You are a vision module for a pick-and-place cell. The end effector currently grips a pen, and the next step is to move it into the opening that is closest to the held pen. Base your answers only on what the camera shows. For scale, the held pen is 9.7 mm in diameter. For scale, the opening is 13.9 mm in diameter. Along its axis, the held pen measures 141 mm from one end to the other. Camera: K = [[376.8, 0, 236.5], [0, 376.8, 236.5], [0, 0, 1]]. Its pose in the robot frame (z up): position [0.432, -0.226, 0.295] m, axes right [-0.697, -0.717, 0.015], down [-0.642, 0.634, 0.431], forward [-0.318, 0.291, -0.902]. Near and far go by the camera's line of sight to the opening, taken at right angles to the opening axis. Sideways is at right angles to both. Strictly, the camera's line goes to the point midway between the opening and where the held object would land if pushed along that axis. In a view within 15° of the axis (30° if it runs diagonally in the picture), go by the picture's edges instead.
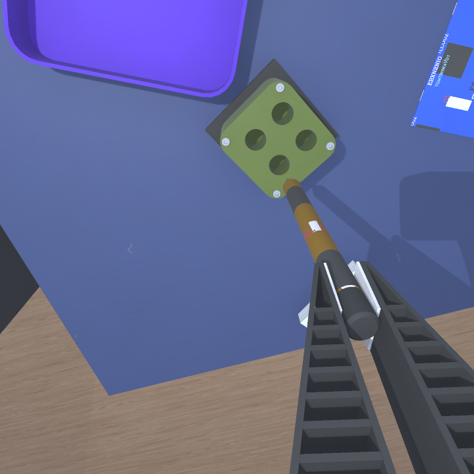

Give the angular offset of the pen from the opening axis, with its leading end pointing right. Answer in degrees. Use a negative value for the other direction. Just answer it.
-1
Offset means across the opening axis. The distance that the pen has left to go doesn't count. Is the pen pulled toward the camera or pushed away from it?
pushed
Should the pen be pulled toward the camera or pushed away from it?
pulled
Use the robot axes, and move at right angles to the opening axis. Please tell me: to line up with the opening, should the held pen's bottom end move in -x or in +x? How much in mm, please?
+x, 3.1 mm
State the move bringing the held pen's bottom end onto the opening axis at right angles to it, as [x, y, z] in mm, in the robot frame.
[3.1, 0.0, 0.0]
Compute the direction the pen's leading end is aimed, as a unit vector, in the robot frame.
[0.00, 0.01, -1.00]
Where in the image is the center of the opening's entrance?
[279, 165]
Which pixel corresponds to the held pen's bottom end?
[287, 179]
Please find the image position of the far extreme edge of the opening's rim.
[283, 174]
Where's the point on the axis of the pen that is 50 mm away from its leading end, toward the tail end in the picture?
[302, 208]
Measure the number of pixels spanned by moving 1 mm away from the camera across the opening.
1.5
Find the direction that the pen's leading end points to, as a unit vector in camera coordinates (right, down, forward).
[-0.02, -0.42, 0.91]
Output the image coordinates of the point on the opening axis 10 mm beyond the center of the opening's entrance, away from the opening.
[281, 169]
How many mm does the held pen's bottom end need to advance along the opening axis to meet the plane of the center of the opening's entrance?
25.2 mm
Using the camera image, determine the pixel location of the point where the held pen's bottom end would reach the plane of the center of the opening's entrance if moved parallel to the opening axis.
[282, 168]
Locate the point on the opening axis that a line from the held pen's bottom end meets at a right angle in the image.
[284, 175]
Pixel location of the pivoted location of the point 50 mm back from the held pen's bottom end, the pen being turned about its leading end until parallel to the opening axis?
[301, 209]
